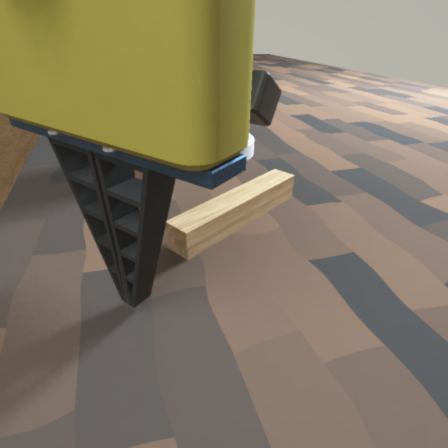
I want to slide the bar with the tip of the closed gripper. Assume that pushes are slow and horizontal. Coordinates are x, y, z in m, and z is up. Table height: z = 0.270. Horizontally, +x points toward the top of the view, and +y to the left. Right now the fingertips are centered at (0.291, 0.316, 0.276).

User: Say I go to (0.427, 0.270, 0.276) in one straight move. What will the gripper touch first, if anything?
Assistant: The bar
